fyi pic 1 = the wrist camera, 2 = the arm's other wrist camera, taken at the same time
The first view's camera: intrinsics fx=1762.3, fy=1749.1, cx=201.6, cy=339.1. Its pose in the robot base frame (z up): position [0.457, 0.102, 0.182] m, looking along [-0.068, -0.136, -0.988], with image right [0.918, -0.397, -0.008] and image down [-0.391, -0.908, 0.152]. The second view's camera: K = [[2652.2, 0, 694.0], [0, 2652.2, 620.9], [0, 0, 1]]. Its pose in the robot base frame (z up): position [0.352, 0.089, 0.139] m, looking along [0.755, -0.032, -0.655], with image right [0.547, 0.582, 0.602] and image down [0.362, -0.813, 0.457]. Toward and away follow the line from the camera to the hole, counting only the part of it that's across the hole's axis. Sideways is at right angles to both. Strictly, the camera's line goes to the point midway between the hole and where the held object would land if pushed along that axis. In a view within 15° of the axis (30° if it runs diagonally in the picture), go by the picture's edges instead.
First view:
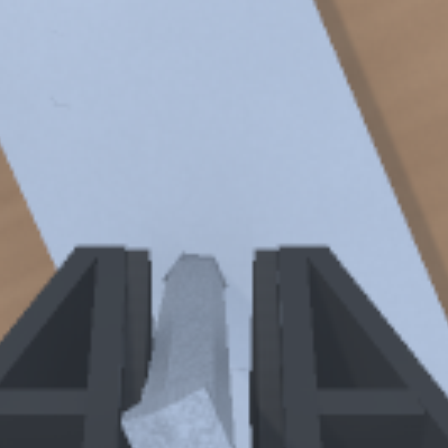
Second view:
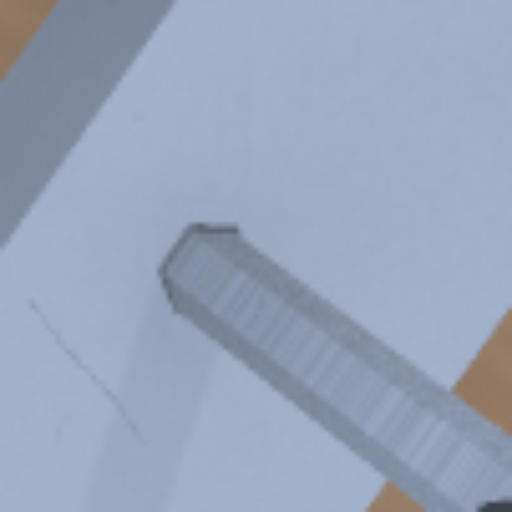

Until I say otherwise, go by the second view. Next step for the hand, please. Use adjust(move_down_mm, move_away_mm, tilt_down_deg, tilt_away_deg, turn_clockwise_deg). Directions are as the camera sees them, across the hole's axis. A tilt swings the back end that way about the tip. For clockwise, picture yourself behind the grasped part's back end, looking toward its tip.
adjust(-0.1, 0.1, 0, 0, 0)
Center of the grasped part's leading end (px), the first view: (194, 284)
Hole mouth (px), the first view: (195, 282)
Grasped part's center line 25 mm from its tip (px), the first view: (192, 319)
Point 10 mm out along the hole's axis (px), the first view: (193, 295)
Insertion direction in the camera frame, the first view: [0.01, -0.15, 0.99]
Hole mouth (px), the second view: (205, 268)
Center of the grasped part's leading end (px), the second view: (204, 271)
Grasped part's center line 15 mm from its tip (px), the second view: (336, 372)
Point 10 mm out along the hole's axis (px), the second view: (290, 334)
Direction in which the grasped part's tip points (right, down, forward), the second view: [-0.60, -0.46, 0.65]
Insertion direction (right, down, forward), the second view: [-0.60, -0.46, 0.66]
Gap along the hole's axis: 0.2 mm
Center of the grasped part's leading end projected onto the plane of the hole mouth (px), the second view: (203, 269)
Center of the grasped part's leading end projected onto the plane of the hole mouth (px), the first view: (194, 284)
